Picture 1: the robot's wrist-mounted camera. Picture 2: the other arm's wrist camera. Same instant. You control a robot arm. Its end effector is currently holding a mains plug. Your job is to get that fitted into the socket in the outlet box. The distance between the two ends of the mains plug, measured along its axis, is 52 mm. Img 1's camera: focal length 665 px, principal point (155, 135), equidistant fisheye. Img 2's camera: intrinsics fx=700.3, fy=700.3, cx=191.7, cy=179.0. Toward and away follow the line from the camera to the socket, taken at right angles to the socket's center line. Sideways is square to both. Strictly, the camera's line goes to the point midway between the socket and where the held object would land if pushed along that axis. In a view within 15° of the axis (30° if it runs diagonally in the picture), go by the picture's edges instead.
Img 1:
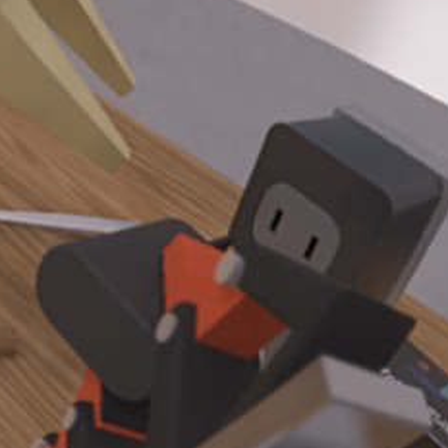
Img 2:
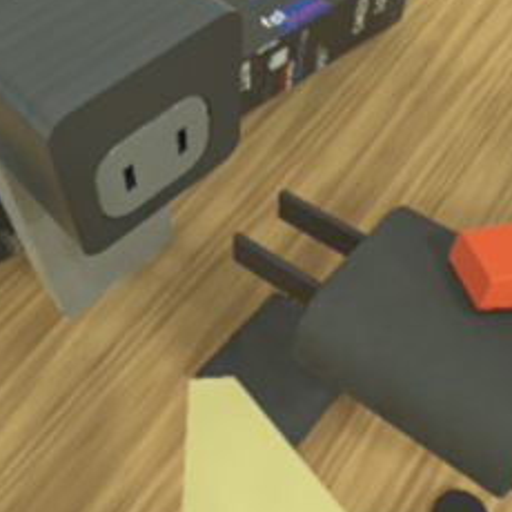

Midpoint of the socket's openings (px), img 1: (293, 234)
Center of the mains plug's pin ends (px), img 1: (247, 262)
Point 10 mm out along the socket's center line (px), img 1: (269, 242)
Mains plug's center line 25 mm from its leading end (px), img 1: (184, 288)
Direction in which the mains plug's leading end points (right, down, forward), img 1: [0.62, -0.05, 0.79]
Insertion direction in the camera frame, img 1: [0.74, -0.09, 0.66]
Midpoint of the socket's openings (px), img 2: (156, 159)
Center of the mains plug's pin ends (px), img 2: (257, 223)
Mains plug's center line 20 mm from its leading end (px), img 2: (356, 282)
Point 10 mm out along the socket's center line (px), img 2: (191, 191)
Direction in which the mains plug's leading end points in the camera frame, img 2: [-0.75, -0.44, 0.50]
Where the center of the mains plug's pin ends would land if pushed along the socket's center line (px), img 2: (172, 147)
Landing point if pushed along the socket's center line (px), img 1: (304, 242)
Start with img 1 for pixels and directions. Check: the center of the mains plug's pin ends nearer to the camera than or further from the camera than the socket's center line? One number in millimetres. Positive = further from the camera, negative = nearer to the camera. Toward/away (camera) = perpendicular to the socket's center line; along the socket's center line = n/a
-3
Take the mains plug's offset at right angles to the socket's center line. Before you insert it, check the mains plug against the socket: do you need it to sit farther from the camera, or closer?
Farther
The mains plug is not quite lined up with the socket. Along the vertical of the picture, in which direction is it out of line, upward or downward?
Downward
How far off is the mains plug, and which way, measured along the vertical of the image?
3 mm toward the bottom
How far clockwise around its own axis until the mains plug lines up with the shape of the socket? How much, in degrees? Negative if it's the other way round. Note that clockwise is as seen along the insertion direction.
-7
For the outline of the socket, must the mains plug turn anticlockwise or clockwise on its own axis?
Anticlockwise
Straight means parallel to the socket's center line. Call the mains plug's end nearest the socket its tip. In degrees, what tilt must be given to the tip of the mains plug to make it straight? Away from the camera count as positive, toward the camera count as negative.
-10°
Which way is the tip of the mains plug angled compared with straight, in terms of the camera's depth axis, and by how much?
Away from the camera, 10°
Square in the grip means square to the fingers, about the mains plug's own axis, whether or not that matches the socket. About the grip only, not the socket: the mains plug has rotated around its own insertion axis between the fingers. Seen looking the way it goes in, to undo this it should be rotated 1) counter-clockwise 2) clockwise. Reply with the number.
2
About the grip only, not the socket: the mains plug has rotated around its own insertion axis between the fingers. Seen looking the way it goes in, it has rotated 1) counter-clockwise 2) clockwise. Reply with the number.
1
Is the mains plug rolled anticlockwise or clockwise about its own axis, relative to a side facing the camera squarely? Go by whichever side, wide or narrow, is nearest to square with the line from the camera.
Anticlockwise
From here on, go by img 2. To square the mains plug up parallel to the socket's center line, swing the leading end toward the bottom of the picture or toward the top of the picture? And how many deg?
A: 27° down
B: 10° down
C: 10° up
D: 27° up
C
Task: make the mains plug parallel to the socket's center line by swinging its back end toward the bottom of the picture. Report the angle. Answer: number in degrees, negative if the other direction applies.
10
